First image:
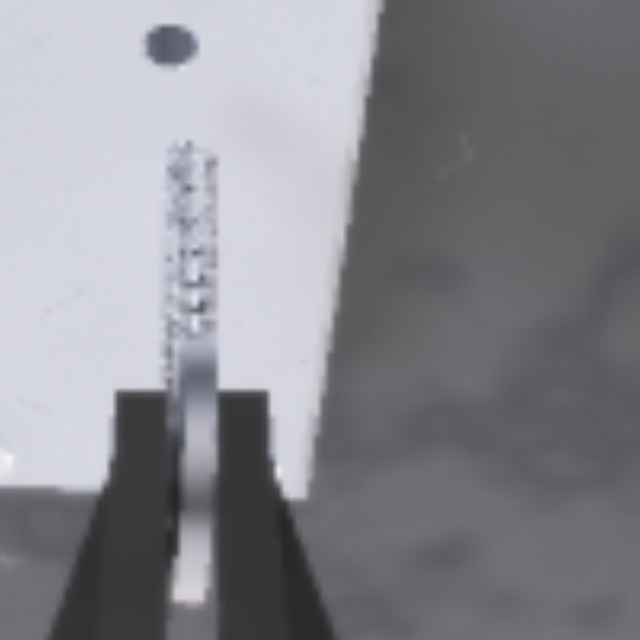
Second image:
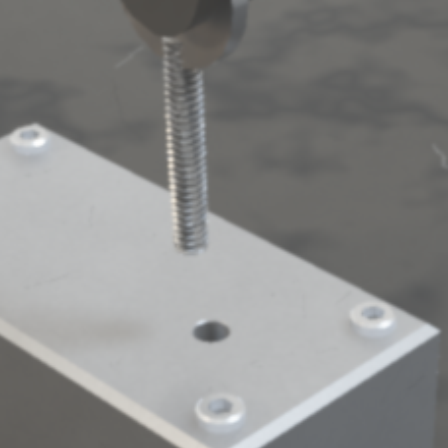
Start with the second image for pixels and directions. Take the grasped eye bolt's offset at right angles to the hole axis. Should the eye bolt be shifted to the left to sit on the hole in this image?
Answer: No
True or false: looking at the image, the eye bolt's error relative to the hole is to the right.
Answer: False
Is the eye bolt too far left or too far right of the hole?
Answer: left
